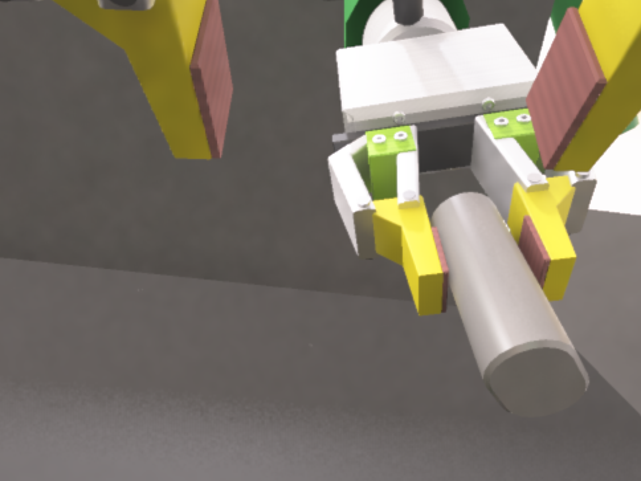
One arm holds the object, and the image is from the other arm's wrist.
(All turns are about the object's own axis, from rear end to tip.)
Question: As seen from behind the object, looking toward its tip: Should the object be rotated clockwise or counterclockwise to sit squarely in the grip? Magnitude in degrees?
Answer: 26 deg counterclockwise
